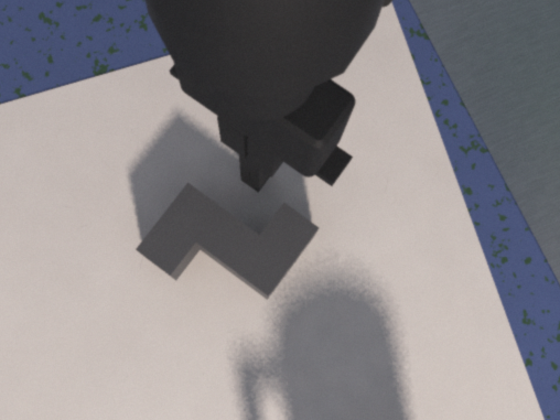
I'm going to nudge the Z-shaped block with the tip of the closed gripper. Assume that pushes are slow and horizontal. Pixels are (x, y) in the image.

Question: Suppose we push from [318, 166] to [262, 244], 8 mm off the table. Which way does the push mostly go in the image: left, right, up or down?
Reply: down

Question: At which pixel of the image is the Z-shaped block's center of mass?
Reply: [228, 242]

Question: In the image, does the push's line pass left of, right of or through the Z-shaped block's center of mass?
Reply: Right of it

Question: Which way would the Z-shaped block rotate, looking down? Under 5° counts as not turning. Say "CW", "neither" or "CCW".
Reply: CW
